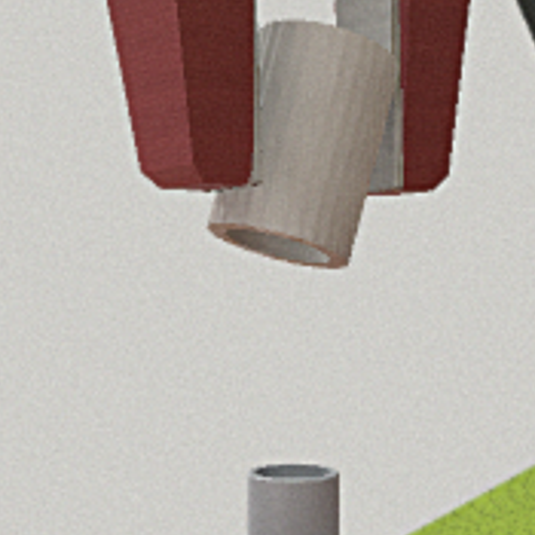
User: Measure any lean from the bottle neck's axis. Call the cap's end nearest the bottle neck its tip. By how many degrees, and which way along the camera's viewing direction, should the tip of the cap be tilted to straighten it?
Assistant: 11.6° away from the camera

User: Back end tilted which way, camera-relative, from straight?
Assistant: Away from the camera.

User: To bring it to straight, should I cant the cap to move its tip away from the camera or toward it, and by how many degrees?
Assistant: Tip away from the camera, 11.6°

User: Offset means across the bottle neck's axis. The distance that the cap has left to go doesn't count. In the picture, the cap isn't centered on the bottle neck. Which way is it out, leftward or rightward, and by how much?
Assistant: Leftward, 2 mm

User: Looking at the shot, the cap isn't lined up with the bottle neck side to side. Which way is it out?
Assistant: Left

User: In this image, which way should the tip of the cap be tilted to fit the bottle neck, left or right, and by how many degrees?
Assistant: Right, 14.6 degrees

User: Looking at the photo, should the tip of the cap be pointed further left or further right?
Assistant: It should be pointed further right.

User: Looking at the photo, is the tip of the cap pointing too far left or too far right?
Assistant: It's pointing too far left.
